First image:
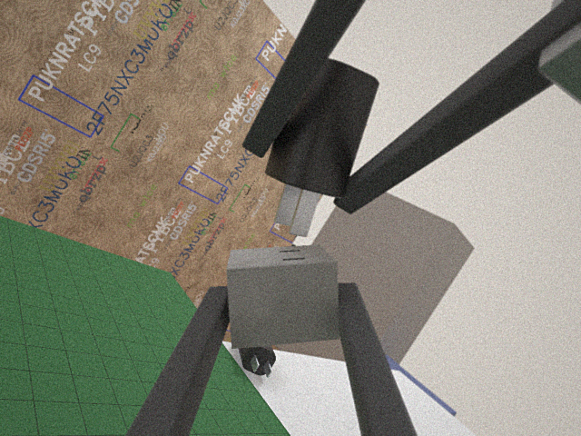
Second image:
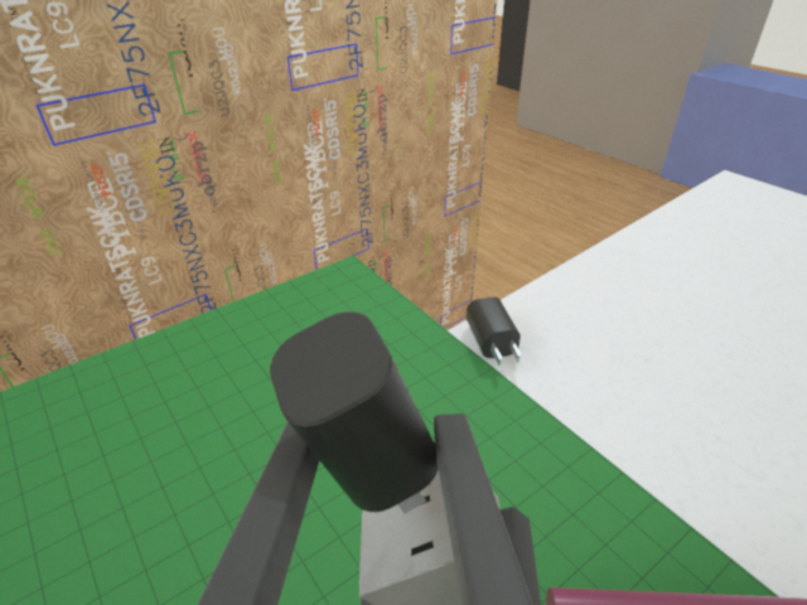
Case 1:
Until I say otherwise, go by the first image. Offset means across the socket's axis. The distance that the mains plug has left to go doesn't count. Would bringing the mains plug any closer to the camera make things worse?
No
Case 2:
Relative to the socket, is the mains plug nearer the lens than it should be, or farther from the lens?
Farther
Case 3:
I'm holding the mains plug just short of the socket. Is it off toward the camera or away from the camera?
It's off away from the camera.
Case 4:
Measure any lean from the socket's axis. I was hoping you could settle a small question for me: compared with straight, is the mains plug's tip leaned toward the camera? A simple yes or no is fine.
No
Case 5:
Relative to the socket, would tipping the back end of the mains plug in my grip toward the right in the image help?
No
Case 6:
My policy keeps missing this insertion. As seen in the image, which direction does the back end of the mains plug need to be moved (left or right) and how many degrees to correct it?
Left, 19 degrees
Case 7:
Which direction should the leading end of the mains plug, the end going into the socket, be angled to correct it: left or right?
right
